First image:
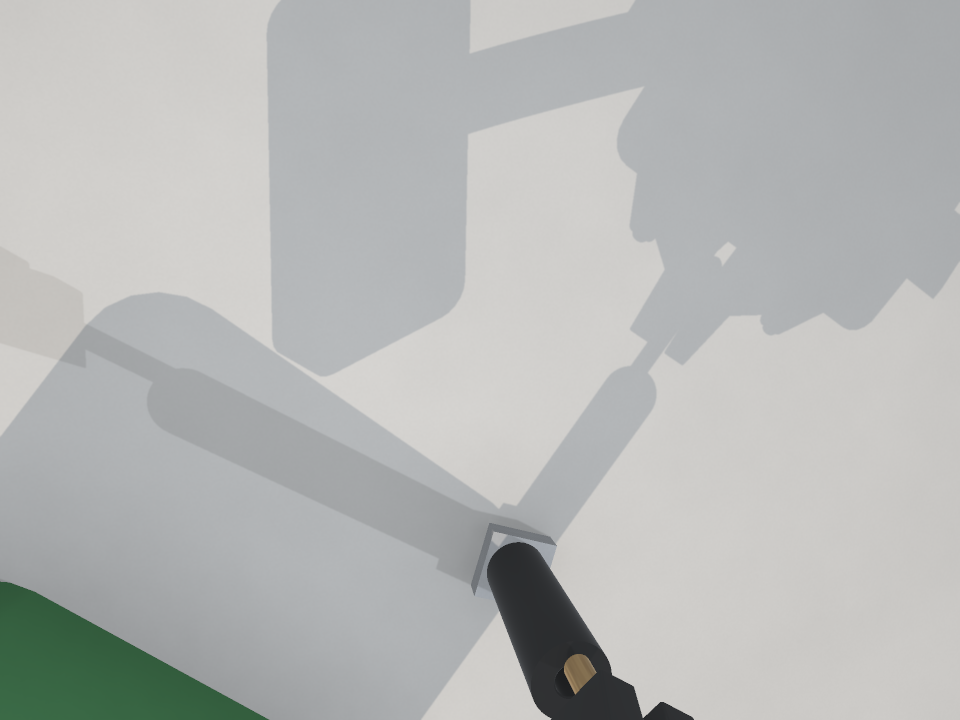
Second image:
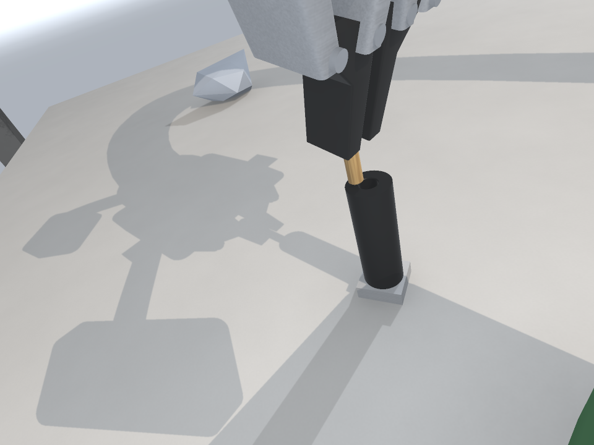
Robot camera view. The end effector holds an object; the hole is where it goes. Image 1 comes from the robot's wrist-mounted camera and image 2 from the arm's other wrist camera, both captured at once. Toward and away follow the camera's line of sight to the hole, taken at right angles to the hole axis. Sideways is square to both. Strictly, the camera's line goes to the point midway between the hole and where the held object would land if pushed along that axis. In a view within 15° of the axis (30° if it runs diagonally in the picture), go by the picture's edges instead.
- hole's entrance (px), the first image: (571, 681)
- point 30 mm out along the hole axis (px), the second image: (353, 97)

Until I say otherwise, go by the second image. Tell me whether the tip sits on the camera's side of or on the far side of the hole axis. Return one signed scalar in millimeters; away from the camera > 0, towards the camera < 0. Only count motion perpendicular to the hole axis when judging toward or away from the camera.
0.7

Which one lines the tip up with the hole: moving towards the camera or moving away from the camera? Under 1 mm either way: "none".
none
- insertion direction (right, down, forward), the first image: [-0.17, -0.09, 0.98]
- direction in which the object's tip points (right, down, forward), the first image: [-0.17, -0.09, 0.98]
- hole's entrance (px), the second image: (368, 183)
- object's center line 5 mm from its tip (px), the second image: (353, 169)
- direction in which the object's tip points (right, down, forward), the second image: [0.26, 0.76, 0.59]
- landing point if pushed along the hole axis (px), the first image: (574, 661)
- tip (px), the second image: (356, 181)
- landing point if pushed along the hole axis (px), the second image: (356, 184)
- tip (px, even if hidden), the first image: (576, 665)

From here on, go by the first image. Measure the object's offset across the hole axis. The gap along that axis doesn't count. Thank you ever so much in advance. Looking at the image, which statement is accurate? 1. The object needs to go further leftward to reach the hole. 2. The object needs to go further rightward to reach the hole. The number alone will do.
1

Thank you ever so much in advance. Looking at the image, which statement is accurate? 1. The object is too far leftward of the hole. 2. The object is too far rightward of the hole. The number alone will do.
2
